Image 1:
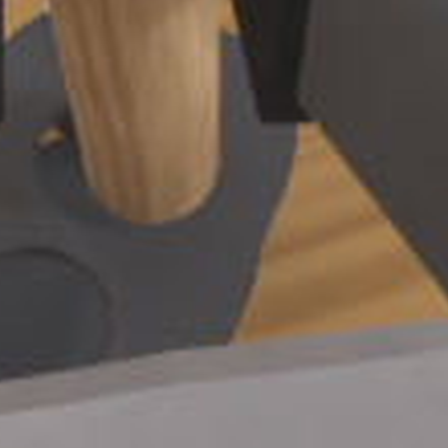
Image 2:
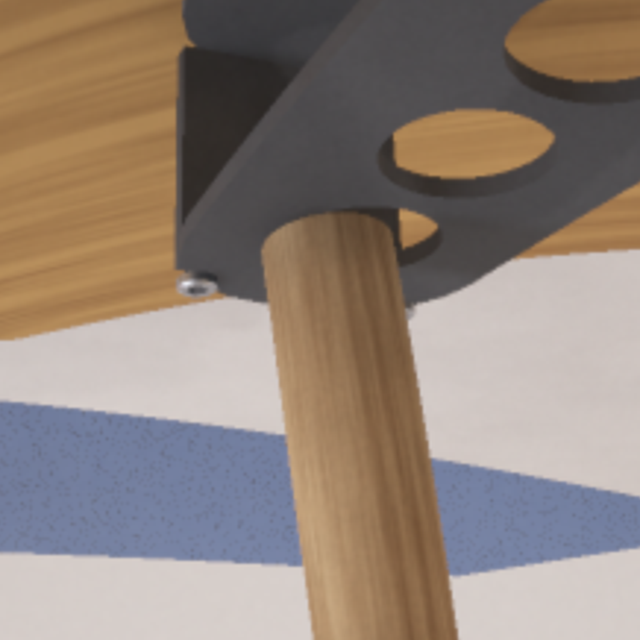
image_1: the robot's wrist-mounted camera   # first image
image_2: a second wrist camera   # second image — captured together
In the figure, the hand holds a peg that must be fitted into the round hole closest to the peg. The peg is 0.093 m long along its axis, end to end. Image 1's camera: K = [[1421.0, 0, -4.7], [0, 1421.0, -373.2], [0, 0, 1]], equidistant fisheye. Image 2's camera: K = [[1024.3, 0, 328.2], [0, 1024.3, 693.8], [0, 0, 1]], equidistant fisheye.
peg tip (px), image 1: (151, 163)
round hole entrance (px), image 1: (112, 159)
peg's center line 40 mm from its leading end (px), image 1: (135, 15)
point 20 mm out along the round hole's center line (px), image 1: (117, 83)
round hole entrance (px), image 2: (364, 241)
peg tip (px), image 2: (327, 245)
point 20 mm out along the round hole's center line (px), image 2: (372, 391)
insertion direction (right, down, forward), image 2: [-0.04, -1.00, 0.01]
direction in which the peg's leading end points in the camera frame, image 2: [-0.13, -0.99, 0.07]
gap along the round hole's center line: 0.001 m
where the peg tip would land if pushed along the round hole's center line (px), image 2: (326, 238)
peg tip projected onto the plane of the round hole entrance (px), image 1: (151, 166)
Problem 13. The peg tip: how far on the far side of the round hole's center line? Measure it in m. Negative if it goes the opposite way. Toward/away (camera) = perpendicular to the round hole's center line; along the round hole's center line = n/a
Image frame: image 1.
-0.001
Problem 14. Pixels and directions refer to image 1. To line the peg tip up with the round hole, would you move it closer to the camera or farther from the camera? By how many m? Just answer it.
farther, 0.001 m
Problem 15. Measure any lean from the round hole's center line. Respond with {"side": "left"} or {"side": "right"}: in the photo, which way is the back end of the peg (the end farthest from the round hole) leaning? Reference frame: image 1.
{"side": "left"}
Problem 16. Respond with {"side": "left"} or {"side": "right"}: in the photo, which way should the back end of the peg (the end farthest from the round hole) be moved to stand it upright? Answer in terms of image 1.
{"side": "right"}
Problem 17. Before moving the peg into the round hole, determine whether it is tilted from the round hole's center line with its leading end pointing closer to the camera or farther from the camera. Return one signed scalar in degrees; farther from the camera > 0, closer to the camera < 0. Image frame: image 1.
4
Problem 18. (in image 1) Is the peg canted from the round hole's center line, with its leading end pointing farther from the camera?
yes
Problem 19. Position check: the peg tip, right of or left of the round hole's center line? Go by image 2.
left
